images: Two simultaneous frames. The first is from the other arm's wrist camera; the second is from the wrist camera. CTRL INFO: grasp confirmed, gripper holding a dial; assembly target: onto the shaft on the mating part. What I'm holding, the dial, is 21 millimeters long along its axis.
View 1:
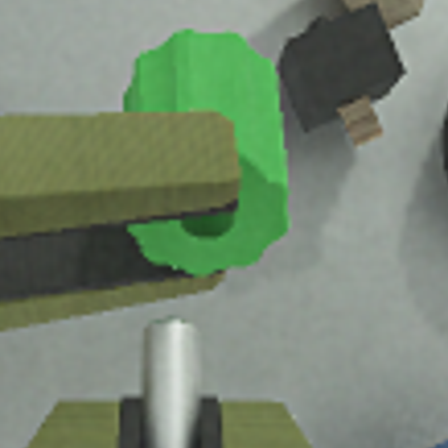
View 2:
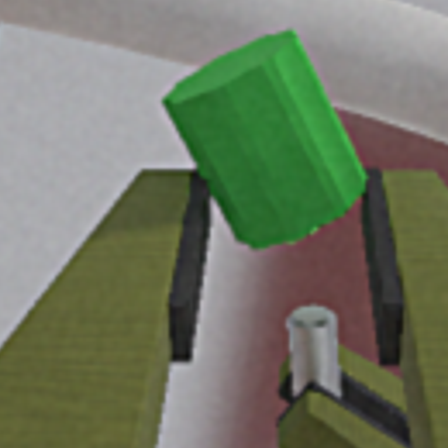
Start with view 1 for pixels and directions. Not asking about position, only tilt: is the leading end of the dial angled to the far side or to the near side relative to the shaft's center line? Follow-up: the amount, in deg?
Near side, 21°
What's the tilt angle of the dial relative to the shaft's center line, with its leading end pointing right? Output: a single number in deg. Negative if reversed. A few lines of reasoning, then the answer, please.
Leading end at (207, 218)
20 mm back along its center line: (201, 100)
If it were straight, that would be at (207, 57)
The difference has a component of 5.1 px left
At about 8.43 px/mm, that's 5.1 / 8.43 = 0.6 mm
Its back end leans asin(0.6 / 20) = 2° that way, so its leading end points right
Final answer: 2
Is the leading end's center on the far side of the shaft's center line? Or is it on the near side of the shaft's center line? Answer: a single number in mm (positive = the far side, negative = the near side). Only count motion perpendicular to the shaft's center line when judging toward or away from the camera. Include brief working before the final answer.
View 1: leading end at (207, 218), shaft at (170, 325)
View 2: leading end at (303, 210), shaft at (311, 313)
Let g be the gap along the axis, d the offset away from view 1's camera, and s the offset to the right in view 1
s ≈ 4.1 mm
In view 1 it looks 11.9 mm out along the axis: 0.94 g - 0.33 d + 0.01 s = 11.9
In view 2 it looks 0.0 mm across the axis (right is positive): -1.0 d + 0.03 s = 0.0
Solving: g = 12.7 mm, d = 0.1 mm
Final answer: 0.1
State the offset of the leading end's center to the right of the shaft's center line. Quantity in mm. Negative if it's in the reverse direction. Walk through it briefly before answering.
Leading end at (207, 218), shaft at (170, 325)
Gap along the axis ≈ 12.7 mm
Pushed straight on, it lands at (208, 326)
Its miss has a component of 37.8 px right
Scale that way ≈ 9.14 px/mm
Offset = 37.8 / 9.14 = 4.1 mm
Final answer: 4.1
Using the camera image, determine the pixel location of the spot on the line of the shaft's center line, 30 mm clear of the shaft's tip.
(171, 77)
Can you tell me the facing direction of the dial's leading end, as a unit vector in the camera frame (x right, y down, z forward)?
[0.02, 0.80, -0.59]
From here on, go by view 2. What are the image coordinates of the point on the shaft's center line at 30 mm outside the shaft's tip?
(293, 86)
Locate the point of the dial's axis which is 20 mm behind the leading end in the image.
(233, 74)
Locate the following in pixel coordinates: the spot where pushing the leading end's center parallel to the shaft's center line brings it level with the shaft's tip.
(310, 300)
